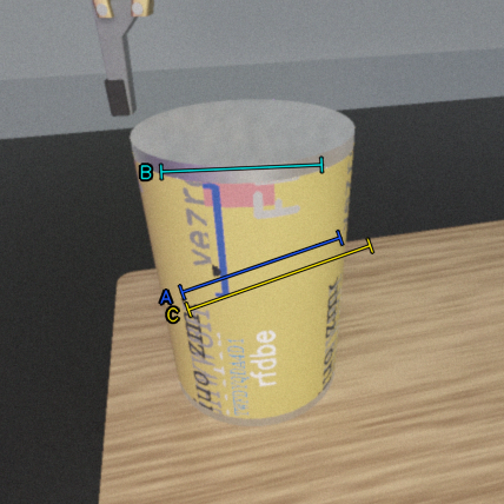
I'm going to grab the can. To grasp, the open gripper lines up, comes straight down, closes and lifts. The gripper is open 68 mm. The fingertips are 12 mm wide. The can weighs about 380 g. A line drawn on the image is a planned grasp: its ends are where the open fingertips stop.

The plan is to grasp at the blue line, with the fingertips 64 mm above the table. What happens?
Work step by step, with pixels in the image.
Open fingertips: [182, 292] and [340, 237]
Way in: a finger hits the can at [338, 117].
Answer: A finger hits the can on the way in.
